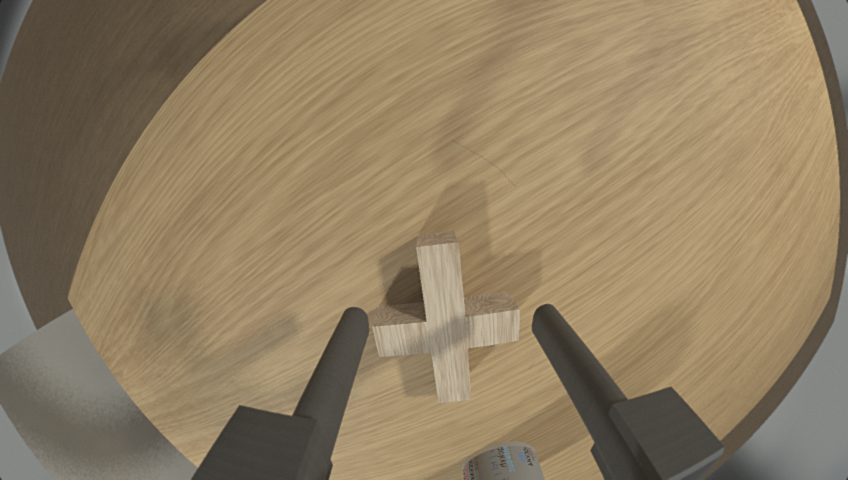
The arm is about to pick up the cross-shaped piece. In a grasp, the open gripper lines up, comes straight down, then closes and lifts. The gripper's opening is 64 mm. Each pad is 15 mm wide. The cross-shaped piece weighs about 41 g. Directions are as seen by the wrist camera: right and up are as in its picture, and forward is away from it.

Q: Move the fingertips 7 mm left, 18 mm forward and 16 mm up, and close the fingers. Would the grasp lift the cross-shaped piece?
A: No

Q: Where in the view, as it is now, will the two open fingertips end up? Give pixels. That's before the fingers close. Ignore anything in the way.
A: [361, 275] and [505, 274]

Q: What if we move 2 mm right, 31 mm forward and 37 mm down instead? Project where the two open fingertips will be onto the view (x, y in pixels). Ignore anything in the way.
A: [387, 374] and [510, 371]

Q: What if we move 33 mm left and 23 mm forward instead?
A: [312, 306] and [446, 309]

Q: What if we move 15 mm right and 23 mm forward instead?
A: [409, 310] and [543, 306]
